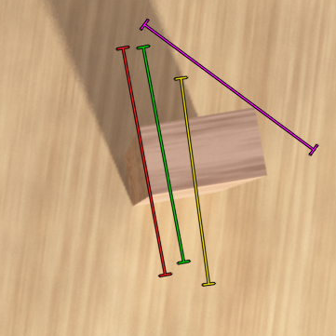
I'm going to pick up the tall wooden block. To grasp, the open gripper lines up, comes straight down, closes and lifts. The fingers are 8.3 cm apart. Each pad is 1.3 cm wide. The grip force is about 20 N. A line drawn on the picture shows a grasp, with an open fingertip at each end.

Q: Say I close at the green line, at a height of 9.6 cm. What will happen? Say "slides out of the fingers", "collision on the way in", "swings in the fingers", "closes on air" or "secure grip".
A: secure grip
